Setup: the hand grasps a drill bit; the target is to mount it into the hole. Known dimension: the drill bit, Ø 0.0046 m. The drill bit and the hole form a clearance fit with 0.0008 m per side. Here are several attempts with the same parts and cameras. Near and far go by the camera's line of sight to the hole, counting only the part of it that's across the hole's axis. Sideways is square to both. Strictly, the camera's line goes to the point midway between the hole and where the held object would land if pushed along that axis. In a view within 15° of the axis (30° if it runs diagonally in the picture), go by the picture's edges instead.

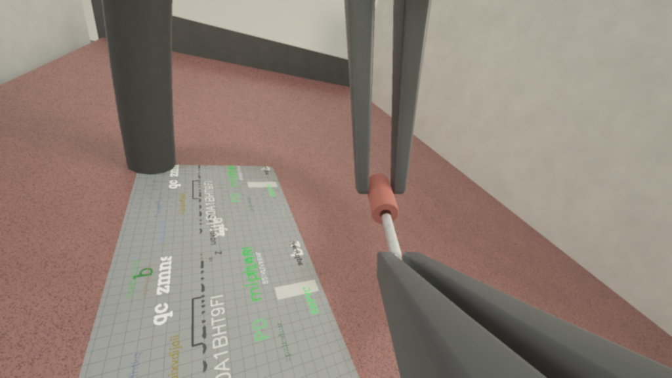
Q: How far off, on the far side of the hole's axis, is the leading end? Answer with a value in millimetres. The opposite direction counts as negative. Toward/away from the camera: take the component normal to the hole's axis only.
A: 0.0
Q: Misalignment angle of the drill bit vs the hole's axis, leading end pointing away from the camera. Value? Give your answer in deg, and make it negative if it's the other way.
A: 0
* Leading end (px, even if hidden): (385, 216)
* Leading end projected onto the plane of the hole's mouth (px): (385, 214)
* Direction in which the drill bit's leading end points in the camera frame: [-0.01, -0.55, 0.84]
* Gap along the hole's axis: 1.8 mm

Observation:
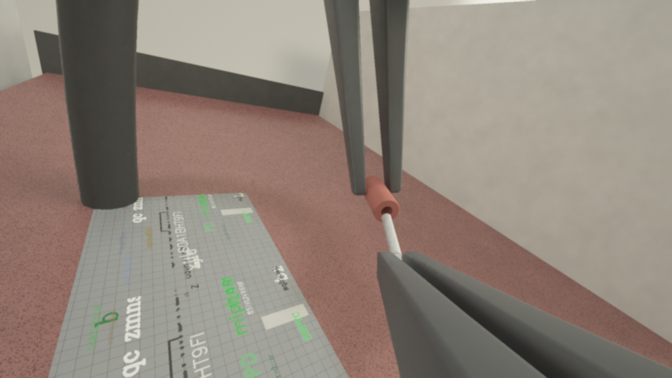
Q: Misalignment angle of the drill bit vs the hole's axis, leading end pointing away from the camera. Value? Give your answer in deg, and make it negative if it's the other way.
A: -1
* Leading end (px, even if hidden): (385, 216)
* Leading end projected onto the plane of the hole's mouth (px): (383, 212)
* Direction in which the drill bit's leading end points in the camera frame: [-0.01, -0.55, 0.84]
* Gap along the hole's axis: 3.6 mm

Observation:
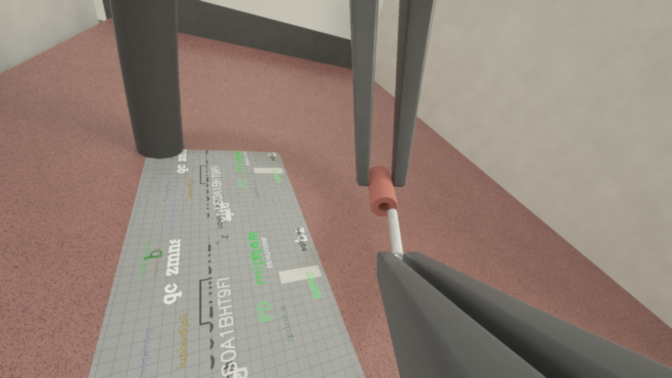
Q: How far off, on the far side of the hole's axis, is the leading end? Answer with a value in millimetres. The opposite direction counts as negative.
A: -0.7
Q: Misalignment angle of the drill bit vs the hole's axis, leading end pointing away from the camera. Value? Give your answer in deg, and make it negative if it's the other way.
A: -3
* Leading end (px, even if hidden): (391, 211)
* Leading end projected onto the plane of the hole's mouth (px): (390, 204)
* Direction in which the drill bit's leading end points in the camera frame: [0.07, -0.65, 0.76]
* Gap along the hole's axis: 5.1 mm

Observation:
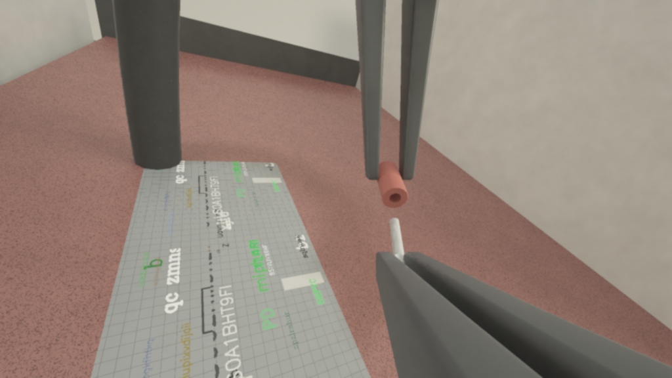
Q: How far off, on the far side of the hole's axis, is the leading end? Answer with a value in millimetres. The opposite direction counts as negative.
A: 4.8
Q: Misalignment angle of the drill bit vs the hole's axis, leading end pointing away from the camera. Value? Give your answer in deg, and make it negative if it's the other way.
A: 8
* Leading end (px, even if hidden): (394, 221)
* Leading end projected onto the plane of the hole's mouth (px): (389, 207)
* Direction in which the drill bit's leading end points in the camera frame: [0.12, -0.47, 0.88]
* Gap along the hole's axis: 11.6 mm

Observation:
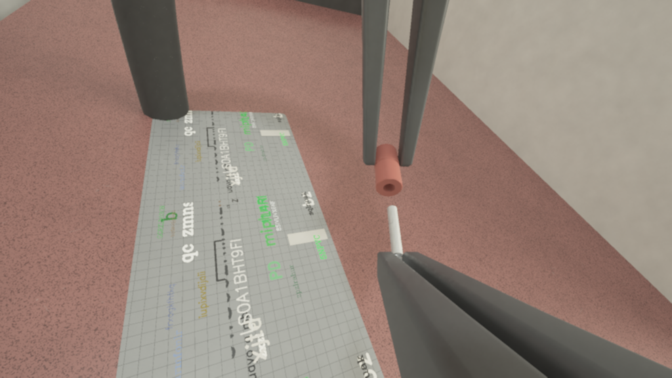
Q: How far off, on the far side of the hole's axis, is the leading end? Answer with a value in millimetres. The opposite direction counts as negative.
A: -0.4
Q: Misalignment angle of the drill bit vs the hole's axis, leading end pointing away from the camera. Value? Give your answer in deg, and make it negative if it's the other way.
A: 0
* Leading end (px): (391, 207)
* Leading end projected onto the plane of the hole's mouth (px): (389, 187)
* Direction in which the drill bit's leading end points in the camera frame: [0.06, -0.72, 0.70]
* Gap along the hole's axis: 13.9 mm

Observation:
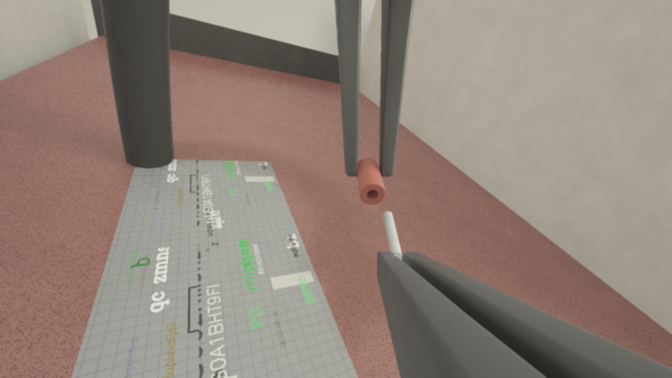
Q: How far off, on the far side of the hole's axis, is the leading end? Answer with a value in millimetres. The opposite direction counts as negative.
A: 5.8
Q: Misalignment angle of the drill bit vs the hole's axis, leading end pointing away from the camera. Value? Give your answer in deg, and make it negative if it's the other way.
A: -3
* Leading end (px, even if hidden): (387, 214)
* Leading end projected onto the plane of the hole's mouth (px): (383, 201)
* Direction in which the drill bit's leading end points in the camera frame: [0.01, -0.60, 0.80]
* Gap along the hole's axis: 10.8 mm

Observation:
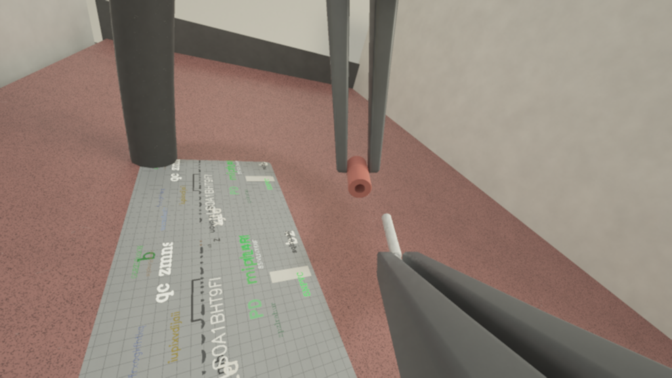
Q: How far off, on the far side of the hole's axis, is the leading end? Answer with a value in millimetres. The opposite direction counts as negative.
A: 3.0
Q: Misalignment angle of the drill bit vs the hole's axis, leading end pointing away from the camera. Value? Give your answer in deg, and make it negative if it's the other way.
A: 0
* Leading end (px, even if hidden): (385, 216)
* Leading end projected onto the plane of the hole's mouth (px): (378, 189)
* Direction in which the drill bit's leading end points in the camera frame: [-0.01, -0.55, 0.84]
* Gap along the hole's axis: 25.1 mm

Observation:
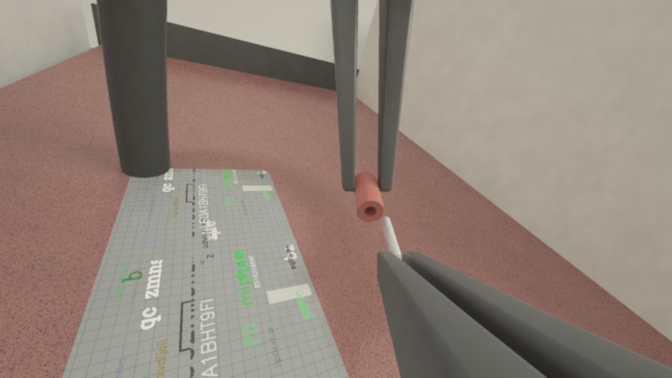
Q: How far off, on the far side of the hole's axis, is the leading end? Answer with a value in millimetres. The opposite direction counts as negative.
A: 6.7
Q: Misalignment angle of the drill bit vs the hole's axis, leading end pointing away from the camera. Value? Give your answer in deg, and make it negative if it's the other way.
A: 3
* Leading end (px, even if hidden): (385, 219)
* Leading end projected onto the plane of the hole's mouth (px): (385, 219)
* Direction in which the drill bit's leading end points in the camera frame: [-0.01, -0.49, 0.87]
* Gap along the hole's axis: 0.4 mm
